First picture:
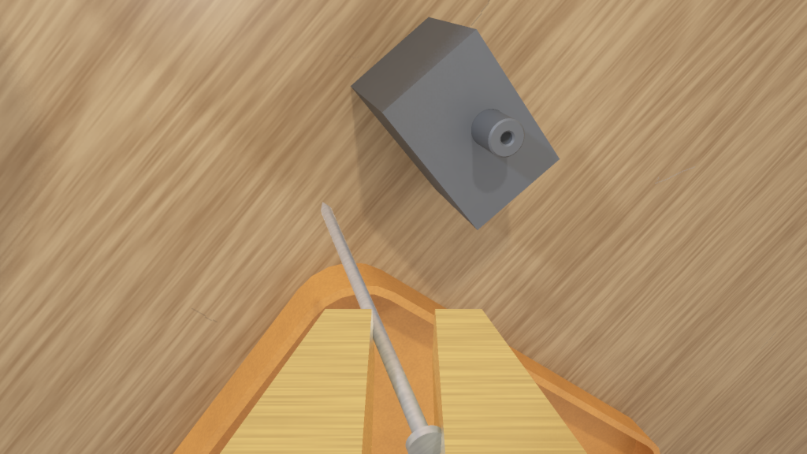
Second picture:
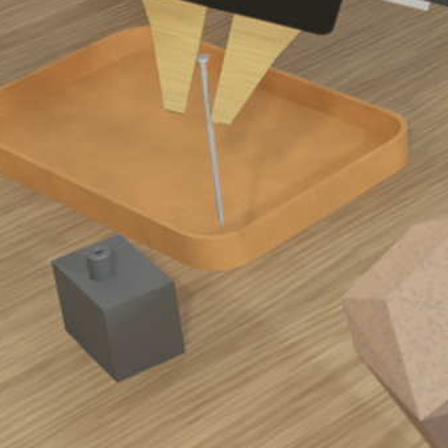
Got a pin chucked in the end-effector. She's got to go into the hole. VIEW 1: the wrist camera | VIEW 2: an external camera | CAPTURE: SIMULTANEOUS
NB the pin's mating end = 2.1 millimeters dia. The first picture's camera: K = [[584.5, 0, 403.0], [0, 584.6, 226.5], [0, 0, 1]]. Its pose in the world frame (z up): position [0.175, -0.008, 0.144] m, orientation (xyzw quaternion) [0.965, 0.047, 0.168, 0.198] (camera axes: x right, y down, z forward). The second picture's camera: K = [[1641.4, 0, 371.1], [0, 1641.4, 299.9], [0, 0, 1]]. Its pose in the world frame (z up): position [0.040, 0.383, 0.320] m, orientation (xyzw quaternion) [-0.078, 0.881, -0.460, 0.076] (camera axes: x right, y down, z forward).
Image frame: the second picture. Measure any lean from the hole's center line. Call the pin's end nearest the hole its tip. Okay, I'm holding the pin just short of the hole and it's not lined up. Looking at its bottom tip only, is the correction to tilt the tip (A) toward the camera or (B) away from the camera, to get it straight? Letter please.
B

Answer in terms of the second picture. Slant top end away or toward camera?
toward

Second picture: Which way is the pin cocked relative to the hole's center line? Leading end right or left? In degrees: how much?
left, 1°

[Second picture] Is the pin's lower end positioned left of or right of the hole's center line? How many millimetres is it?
right, 40.7 mm

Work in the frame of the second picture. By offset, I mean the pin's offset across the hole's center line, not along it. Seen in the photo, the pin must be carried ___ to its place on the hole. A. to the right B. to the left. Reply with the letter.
B

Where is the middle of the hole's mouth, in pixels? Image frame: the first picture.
(507, 138)

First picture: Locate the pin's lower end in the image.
(322, 202)

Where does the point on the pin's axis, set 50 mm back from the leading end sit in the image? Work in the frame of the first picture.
(402, 389)

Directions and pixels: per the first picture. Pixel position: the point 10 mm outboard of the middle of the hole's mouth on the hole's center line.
(531, 152)

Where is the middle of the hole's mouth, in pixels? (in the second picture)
(98, 251)

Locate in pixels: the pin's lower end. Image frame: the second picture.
(222, 227)

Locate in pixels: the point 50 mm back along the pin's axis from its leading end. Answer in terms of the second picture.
(205, 83)

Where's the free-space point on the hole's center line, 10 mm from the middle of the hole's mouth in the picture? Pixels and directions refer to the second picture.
(93, 225)

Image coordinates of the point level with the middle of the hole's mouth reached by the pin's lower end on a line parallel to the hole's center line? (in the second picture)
(222, 233)

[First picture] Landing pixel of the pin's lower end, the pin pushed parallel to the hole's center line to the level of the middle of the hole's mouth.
(320, 198)

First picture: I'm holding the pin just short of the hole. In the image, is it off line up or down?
down

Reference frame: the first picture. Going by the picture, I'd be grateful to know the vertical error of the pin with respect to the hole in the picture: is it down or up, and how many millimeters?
Down, 8.6 mm
